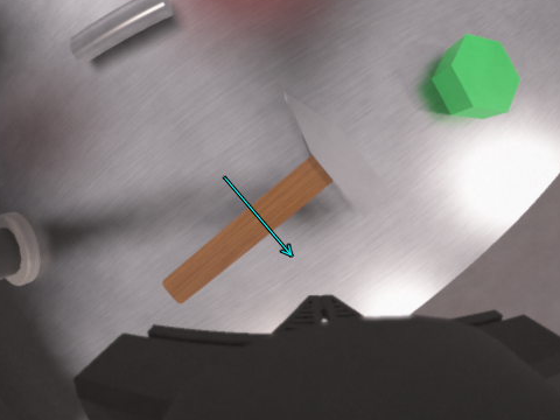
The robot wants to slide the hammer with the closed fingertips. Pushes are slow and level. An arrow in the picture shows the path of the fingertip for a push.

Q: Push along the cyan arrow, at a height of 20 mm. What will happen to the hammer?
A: It slides, and turns counterclockwise by about 35° (seen from above).
